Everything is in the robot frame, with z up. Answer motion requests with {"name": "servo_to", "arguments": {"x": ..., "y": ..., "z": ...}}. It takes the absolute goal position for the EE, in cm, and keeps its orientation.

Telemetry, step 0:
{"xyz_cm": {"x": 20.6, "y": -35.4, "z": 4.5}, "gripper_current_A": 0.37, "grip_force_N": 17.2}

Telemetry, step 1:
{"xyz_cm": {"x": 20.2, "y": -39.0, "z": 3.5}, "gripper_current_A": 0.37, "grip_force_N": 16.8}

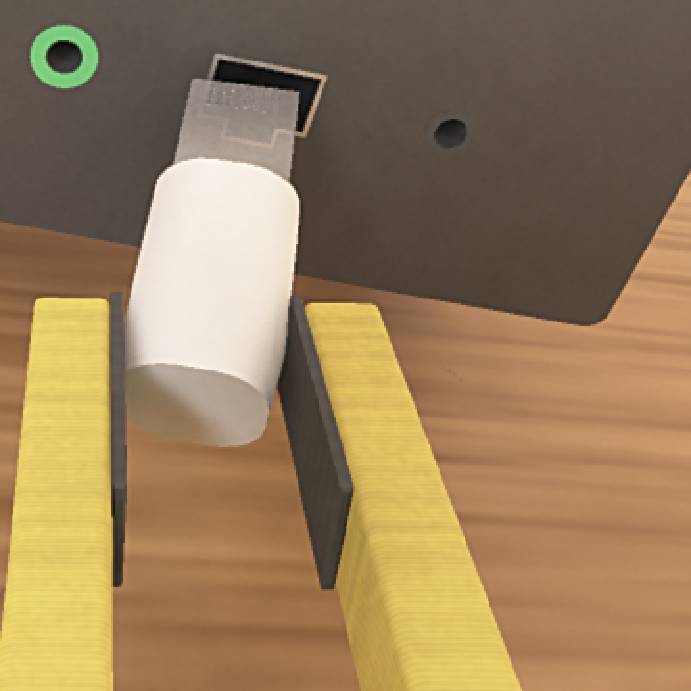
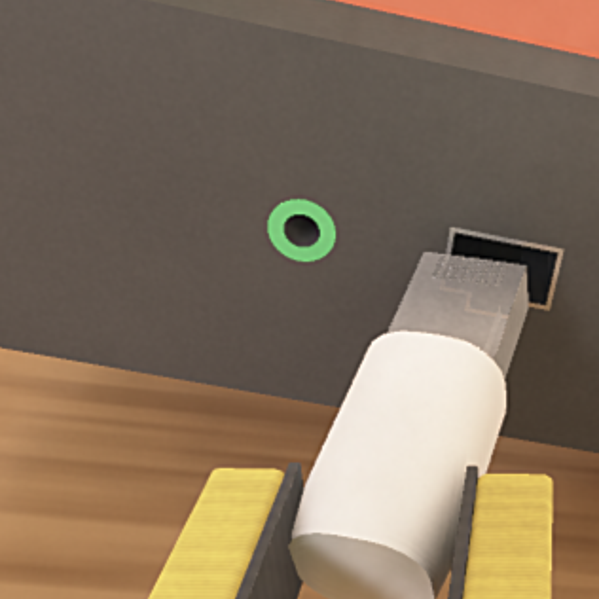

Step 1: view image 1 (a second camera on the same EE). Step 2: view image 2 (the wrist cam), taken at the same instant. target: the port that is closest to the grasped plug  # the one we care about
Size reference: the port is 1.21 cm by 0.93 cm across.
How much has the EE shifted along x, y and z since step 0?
{"x": -0.4, "y": -3.6, "z": -1.0}
